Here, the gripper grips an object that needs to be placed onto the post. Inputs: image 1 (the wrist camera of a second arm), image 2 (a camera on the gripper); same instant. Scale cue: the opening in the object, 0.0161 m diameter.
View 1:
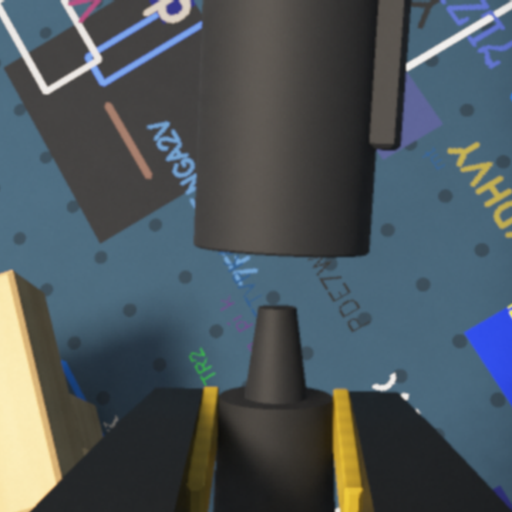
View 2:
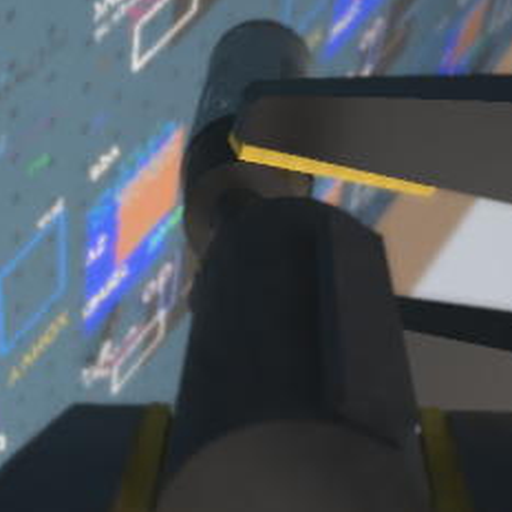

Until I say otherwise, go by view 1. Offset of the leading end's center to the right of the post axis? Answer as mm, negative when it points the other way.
0
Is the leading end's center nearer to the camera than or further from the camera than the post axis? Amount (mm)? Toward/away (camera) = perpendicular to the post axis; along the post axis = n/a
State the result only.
6 mm nearer
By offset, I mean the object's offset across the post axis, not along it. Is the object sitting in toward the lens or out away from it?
in
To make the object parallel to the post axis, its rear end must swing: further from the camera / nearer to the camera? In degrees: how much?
0.0°
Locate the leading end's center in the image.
[281, 249]
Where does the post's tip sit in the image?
[277, 307]
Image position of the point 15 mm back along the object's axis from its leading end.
[288, 110]
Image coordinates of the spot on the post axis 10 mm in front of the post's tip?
[278, 221]
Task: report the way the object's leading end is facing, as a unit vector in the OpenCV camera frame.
[-0.05, 0.98, 0.17]
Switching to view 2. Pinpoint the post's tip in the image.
[237, 251]
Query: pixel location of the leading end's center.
[293, 286]
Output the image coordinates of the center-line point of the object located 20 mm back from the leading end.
[293, 357]
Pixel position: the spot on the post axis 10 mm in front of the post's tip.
[233, 284]
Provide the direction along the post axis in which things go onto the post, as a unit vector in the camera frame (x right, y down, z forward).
[0.03, -0.38, 0.93]
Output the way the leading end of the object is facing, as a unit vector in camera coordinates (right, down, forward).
[0.02, -0.35, 0.94]
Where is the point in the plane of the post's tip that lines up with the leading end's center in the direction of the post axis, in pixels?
[293, 263]
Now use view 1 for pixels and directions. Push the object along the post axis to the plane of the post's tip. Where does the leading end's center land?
[280, 314]
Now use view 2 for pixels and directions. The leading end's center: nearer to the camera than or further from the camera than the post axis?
further
